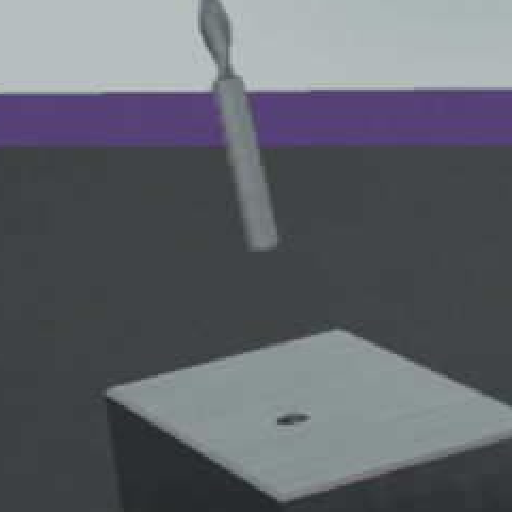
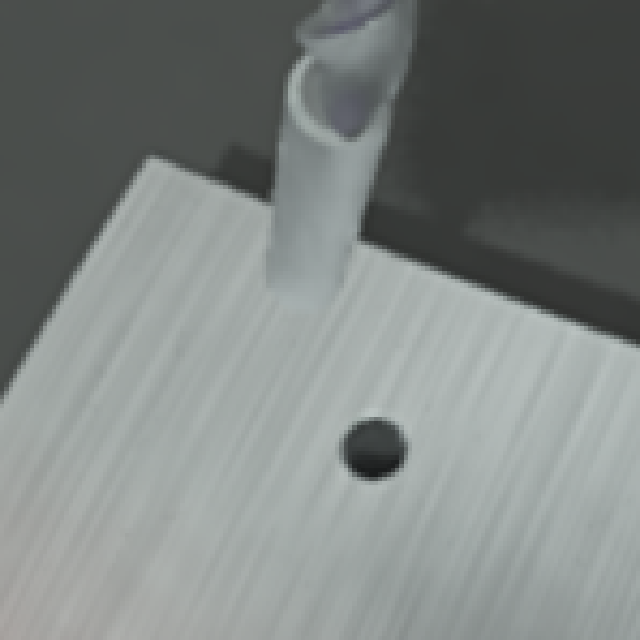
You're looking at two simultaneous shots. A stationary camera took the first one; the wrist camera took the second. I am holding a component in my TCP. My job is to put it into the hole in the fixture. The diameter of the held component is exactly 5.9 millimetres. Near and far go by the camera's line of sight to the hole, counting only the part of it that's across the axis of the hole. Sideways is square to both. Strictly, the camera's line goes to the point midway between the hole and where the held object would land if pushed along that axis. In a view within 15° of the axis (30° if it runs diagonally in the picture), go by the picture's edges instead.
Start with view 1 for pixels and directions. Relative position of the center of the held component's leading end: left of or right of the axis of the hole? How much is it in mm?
left, 0.5 mm
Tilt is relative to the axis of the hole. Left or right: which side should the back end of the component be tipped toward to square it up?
Right
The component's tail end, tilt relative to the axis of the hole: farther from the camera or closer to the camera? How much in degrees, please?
farther, 19°
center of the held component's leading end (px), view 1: [264, 249]
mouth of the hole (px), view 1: [292, 418]
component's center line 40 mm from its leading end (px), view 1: [218, 41]
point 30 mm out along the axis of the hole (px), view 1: [270, 265]
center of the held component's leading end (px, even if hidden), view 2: [303, 275]
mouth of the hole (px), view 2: [373, 447]
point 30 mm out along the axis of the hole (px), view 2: [305, 297]
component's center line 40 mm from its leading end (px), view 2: [356, 31]
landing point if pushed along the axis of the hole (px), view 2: [378, 444]
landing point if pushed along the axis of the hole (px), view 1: [289, 418]
